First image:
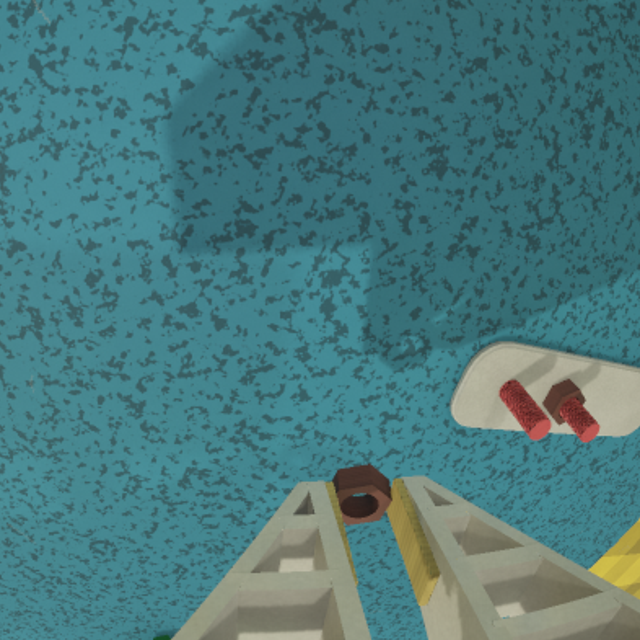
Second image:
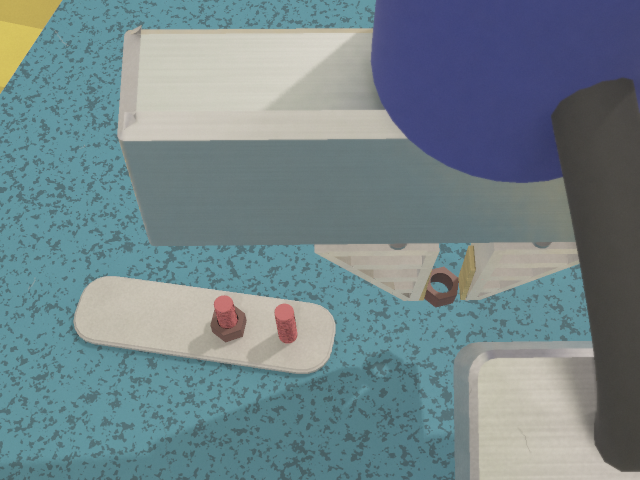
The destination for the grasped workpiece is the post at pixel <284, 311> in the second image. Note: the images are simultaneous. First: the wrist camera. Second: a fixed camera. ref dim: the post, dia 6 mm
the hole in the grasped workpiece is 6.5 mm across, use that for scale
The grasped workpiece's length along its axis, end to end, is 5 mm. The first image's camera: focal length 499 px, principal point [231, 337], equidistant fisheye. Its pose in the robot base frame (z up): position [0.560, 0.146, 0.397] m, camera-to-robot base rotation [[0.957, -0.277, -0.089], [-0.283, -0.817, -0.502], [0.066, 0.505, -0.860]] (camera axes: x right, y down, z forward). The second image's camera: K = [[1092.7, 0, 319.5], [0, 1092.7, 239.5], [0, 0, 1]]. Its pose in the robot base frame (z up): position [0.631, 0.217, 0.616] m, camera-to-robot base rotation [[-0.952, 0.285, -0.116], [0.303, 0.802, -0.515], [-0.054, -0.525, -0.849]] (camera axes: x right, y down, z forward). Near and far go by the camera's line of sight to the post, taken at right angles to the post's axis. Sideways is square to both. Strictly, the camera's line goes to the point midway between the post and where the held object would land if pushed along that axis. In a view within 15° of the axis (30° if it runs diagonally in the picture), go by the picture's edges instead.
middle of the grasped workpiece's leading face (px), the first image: [358, 483]
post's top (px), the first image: [541, 430]
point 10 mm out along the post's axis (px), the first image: [564, 461]
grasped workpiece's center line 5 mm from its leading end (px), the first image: [359, 505]
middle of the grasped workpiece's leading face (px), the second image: [437, 291]
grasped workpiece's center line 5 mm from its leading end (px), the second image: [441, 282]
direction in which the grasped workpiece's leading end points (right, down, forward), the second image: [-0.14, 0.54, 0.83]
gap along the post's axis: 7 mm
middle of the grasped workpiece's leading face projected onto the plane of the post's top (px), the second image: [436, 304]
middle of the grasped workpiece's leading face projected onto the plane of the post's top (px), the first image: [347, 454]
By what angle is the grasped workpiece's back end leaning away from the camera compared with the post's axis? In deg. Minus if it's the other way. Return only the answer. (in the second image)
1
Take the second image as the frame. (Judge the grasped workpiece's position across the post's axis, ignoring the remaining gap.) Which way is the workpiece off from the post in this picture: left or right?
right
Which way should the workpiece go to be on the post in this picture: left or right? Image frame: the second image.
left
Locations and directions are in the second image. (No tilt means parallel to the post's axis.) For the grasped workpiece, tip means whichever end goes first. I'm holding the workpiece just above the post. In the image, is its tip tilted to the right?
No
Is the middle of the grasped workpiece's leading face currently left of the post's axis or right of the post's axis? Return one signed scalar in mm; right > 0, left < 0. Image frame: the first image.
-36
